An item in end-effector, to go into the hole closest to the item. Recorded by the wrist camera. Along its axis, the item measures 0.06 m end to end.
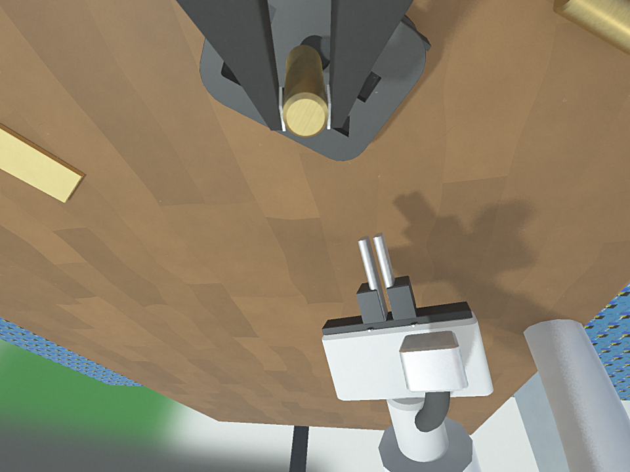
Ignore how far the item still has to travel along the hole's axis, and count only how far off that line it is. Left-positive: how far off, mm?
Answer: 4.7 mm

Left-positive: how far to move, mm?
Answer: -4.7 mm

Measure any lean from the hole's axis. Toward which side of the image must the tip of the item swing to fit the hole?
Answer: Right

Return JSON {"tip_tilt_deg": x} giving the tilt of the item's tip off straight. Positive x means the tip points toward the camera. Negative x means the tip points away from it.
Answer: {"tip_tilt_deg": -1.9}

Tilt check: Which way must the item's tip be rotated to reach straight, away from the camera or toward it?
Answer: The tip must be rotated 1.9° toward the camera.

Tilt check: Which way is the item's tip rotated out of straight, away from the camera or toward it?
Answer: The tip is rotated 1.9° away from the camera.
